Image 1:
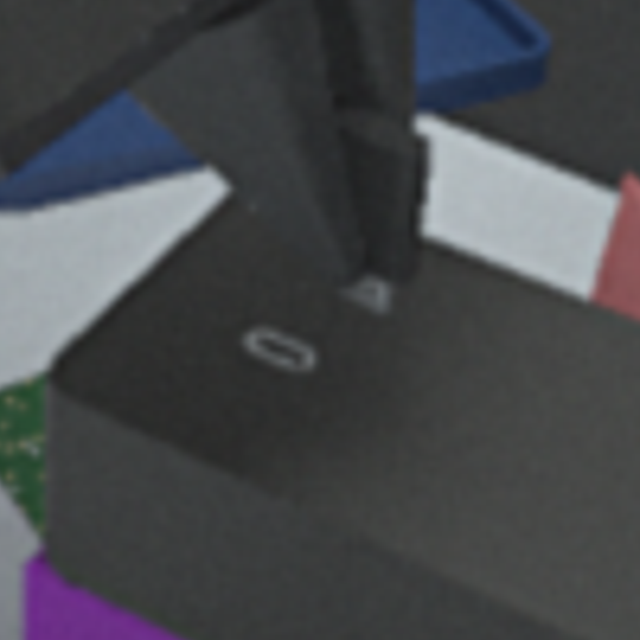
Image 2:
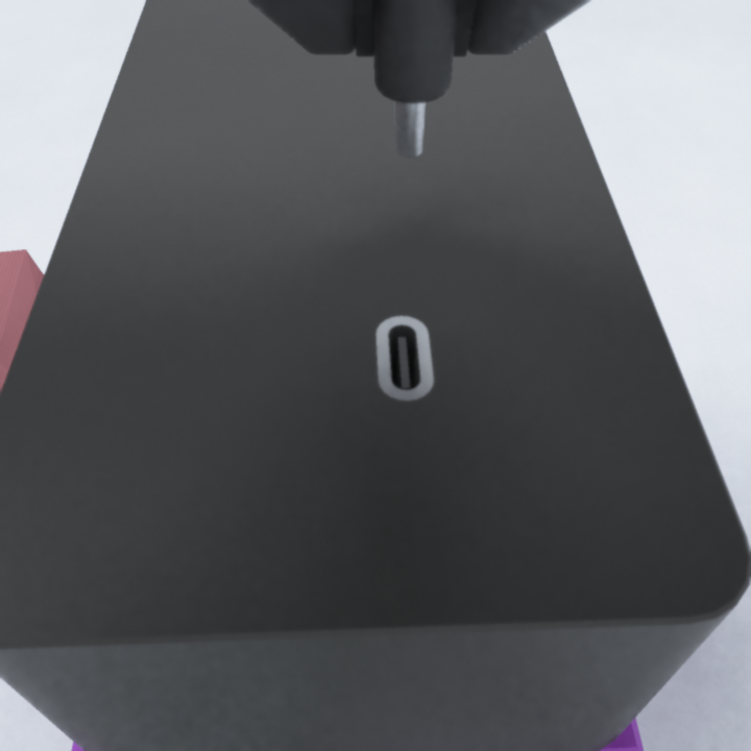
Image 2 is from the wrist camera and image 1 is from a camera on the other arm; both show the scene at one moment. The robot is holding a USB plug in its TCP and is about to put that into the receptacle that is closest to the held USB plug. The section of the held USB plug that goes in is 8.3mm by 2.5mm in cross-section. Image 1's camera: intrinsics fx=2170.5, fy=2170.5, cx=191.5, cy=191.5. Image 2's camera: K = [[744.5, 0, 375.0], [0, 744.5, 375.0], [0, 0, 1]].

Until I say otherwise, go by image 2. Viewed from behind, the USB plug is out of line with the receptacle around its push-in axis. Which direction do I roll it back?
Counterclockwise
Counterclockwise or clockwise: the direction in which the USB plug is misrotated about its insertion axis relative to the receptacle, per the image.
clockwise
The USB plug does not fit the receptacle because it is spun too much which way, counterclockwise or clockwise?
clockwise
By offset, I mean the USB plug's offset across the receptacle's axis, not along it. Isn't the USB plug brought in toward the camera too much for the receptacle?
No
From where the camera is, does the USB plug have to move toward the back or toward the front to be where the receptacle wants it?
front
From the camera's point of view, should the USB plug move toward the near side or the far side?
Toward the near side.
